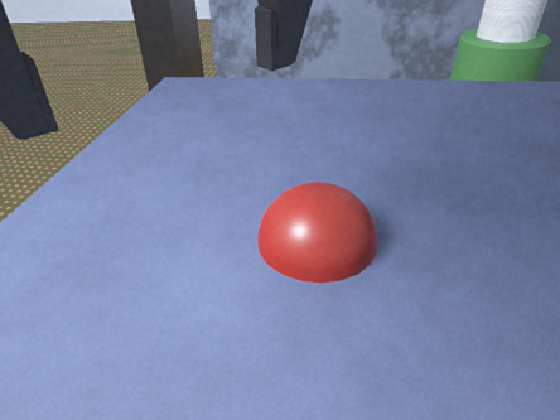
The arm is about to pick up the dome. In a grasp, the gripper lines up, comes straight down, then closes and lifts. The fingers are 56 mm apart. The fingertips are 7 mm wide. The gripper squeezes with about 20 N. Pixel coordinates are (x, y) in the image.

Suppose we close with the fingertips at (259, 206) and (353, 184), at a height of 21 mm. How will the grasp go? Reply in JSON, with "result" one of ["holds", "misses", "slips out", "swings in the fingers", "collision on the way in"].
{"result": "slips out"}
